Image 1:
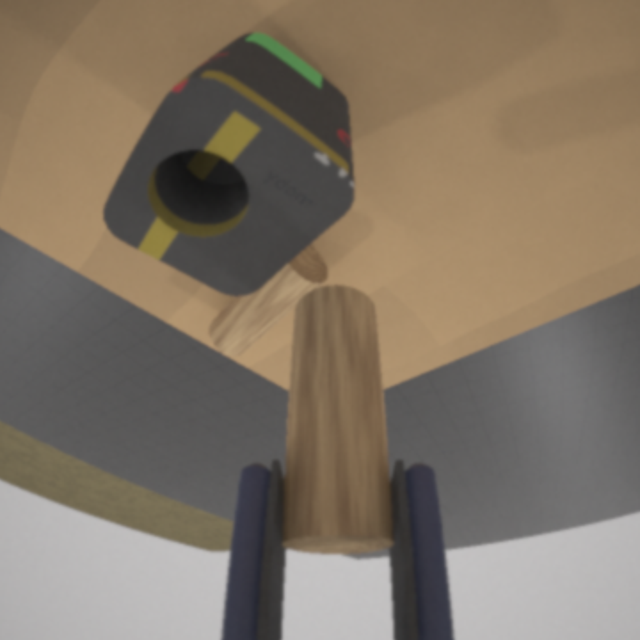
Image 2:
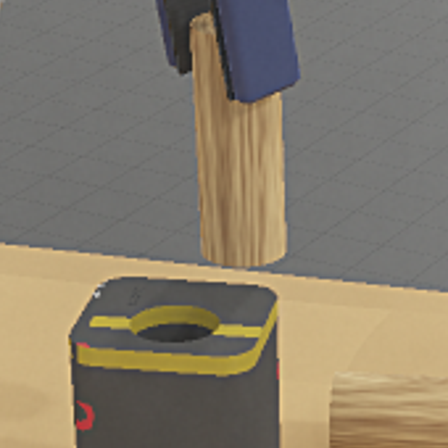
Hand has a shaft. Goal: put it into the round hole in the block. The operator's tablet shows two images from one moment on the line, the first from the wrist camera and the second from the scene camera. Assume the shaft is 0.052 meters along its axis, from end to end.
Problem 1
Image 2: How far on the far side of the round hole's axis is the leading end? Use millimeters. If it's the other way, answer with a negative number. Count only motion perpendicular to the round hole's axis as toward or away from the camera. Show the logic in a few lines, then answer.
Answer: Image 2: leading end at (243, 250), round hole at (174, 323)
Image 1: leading end at (335, 314), round hole at (197, 196)
Let g be the gap along the axis, d the offset away from image 2's camera, and s the offset to the right in image 2
s ≈ 15.8 mm
In image 2 it looks 15.8 mm out along the axis: 0.91 g + 0.4 d - 0.01 s = 15.8
In image 1 it looks 39.6 mm across the axis (right is positive): 1.0 d + 0.06 s = 39.6
Solving: g = 0.5 mm, d = 38.7 mm
Final answer: 38.7
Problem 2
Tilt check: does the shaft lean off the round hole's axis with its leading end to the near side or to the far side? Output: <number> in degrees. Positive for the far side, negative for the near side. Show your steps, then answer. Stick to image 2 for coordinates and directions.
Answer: Leading end at (243, 250)
30 mm back along its center line: (238, 122)
If it were straight, that would be at (240, 122)
The difference has a component of 0.3 px to the far side
At about 1.58 px/mm, that's 0.3 / 1.58 = 0.2 mm
Its rear end leans asin(0.2 / 30) = 0° that way
Final answer: 0
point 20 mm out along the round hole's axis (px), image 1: (165, 266)
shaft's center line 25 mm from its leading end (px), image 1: (336, 407)
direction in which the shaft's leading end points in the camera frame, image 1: [-0.01, -0.87, 0.49]
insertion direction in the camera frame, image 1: [0.00, -0.87, 0.49]
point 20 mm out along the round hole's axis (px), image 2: (170, 235)
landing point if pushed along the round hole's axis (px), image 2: (243, 252)
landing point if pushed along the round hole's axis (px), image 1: (335, 313)
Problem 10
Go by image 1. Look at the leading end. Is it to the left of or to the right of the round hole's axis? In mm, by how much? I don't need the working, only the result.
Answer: 32.1 mm right
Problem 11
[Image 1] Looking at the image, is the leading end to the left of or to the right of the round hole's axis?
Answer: right
